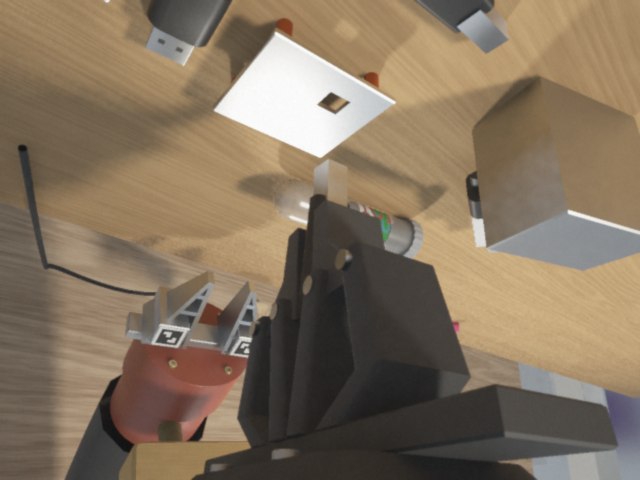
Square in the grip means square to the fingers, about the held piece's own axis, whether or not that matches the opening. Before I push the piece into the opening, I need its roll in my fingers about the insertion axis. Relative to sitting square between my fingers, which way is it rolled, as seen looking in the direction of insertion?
Clockwise
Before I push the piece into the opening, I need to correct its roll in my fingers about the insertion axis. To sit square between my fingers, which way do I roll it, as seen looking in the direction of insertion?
Counterclockwise
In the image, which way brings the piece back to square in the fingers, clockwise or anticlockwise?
anticlockwise
